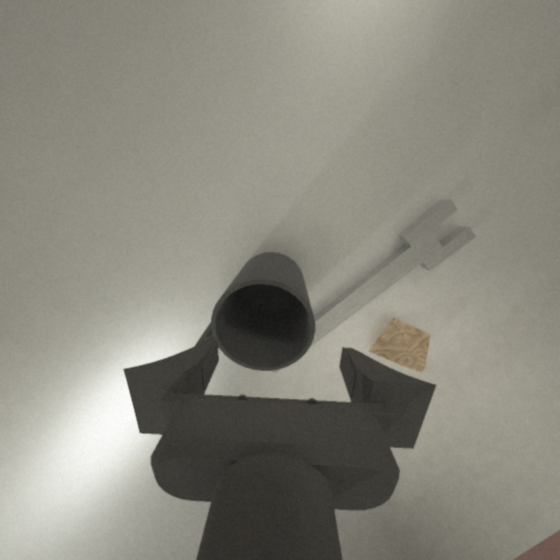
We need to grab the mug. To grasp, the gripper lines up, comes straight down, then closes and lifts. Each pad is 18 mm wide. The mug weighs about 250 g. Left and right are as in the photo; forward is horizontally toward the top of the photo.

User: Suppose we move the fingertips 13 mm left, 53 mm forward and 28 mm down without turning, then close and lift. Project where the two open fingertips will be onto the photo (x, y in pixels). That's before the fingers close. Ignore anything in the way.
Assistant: (206, 272) and (321, 277)

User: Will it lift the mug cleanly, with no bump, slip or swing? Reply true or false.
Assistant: false
